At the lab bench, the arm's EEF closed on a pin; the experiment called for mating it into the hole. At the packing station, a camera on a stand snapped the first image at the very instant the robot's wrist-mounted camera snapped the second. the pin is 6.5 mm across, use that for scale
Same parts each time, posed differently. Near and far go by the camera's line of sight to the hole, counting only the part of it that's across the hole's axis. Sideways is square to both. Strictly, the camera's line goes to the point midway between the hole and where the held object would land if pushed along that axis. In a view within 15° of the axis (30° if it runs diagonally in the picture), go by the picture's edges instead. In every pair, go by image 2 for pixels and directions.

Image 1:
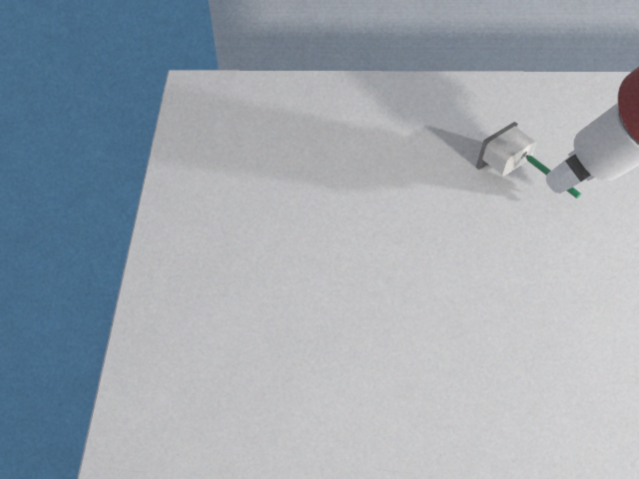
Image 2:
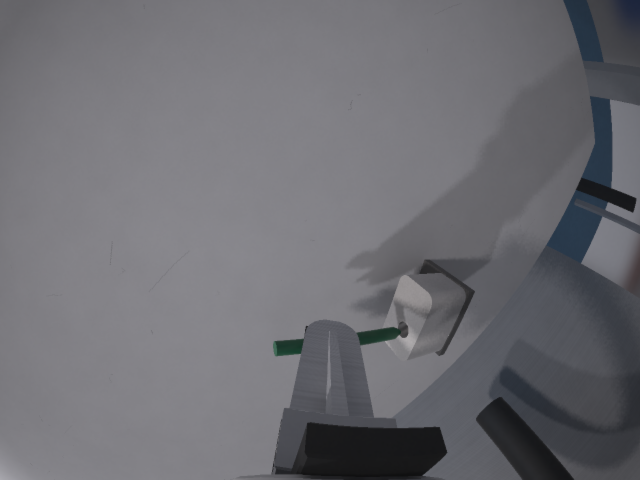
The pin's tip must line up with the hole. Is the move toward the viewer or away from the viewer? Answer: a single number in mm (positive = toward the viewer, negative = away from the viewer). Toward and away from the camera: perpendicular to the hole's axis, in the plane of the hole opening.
0
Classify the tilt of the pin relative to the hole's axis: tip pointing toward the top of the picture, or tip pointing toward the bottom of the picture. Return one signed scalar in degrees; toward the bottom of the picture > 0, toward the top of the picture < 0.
0
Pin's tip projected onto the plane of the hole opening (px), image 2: (402, 331)

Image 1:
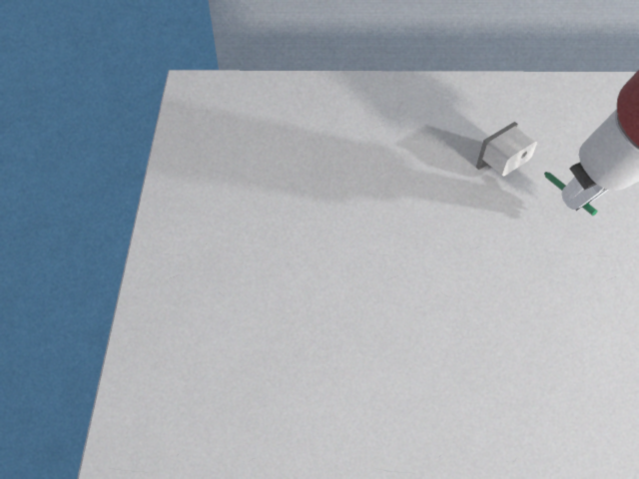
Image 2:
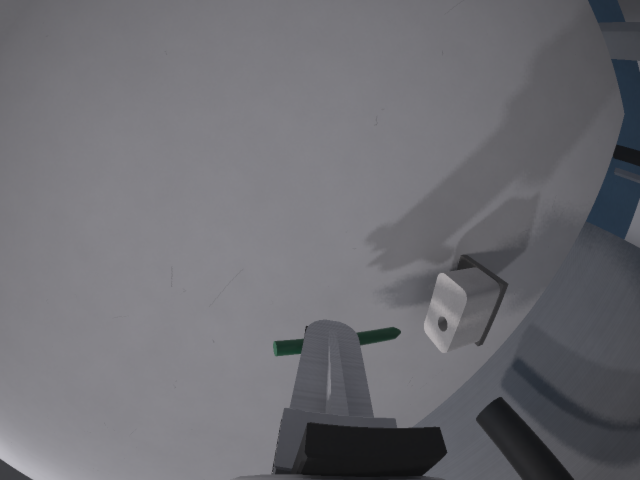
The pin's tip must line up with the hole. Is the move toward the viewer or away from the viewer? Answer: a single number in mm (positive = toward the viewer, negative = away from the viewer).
1
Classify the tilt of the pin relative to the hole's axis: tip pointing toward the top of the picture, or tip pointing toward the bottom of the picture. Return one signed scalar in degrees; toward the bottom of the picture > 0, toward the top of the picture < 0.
1
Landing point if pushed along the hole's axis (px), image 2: (440, 322)

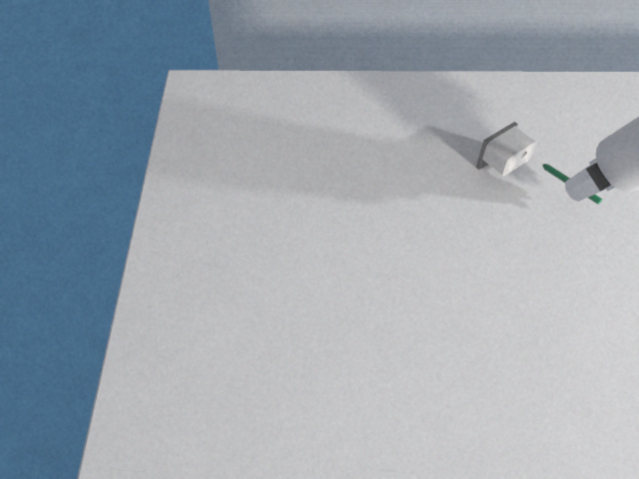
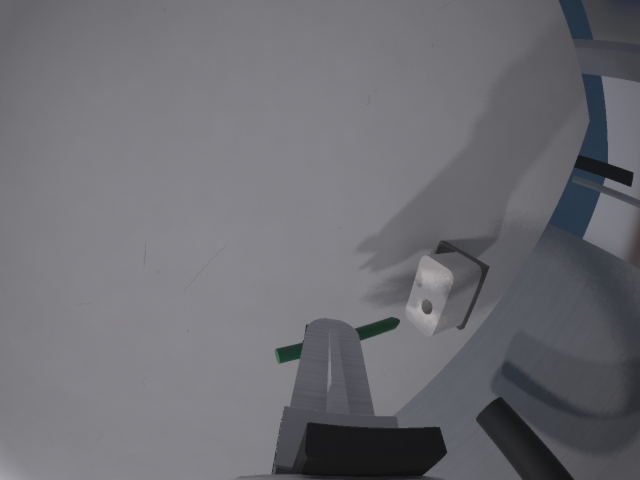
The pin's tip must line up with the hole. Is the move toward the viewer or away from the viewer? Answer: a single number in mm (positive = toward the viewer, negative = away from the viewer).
1
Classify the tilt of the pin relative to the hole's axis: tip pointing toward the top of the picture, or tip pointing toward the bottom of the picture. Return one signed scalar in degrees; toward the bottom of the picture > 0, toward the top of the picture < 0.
-4
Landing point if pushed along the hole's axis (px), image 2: (426, 313)

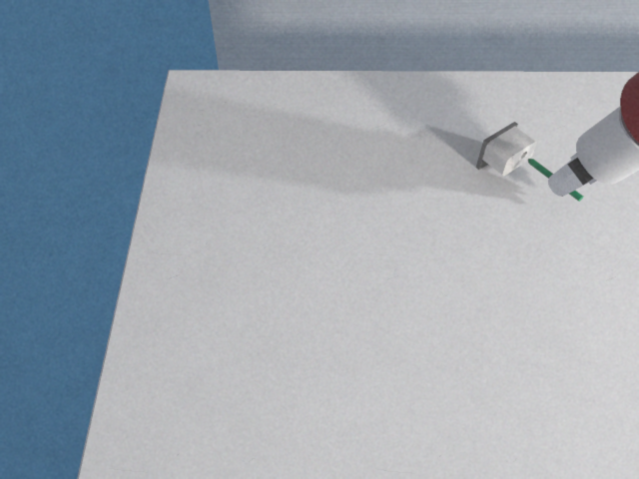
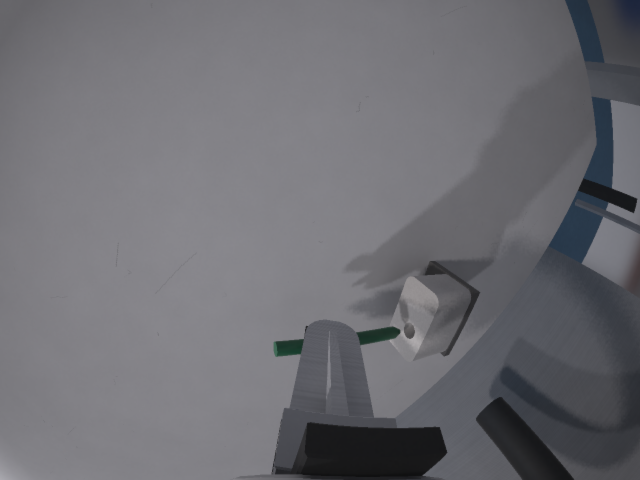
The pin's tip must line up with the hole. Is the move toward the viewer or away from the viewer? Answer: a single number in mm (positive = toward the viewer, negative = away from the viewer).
2
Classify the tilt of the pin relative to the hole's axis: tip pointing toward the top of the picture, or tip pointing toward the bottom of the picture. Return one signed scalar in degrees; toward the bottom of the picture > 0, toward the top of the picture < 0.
0
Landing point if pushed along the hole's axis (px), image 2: (406, 329)
